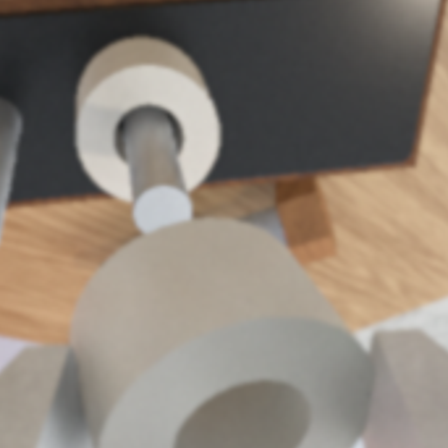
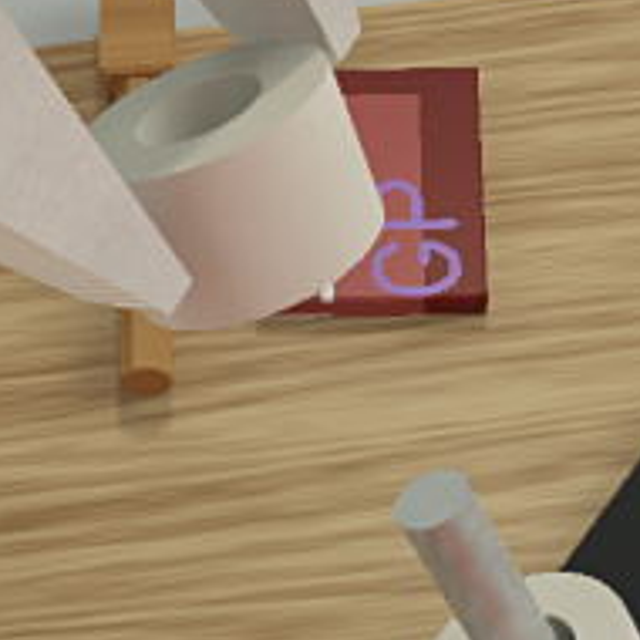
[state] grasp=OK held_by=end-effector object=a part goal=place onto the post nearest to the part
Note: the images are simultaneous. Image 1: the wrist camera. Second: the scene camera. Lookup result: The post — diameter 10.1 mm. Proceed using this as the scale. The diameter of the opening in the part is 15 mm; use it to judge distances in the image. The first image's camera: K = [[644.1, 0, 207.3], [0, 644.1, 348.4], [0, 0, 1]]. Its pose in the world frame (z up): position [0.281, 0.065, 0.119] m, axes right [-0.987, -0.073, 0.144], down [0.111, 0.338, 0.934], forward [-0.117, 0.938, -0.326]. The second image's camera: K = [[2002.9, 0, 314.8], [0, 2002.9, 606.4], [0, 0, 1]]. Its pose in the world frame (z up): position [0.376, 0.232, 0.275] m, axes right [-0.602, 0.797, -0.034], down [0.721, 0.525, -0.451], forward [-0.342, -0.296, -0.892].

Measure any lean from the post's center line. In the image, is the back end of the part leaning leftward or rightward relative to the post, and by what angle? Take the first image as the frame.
Rightward, 9°
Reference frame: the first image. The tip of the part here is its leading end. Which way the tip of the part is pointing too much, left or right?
It points too much to the left.
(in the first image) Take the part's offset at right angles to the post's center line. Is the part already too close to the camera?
Yes
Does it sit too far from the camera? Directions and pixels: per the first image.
No.
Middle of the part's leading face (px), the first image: (191, 326)
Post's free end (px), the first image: (163, 213)
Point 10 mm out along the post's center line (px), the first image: (168, 243)
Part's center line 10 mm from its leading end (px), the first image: (216, 379)
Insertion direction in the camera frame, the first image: [-0.15, -0.65, 0.75]
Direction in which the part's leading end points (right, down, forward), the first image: [-0.30, -0.62, 0.73]
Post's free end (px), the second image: (431, 499)
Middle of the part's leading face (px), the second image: (260, 256)
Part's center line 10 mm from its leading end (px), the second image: (228, 180)
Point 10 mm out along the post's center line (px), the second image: (398, 443)
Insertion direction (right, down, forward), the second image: [0.43, 0.64, 0.64]
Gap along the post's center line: 39.0 mm
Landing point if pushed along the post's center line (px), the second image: (399, 488)
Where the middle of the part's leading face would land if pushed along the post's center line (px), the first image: (162, 182)
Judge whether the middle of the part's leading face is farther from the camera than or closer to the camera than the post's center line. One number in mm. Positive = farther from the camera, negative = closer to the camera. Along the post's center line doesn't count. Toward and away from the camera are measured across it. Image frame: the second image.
5.1
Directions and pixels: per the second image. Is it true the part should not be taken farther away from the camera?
Yes
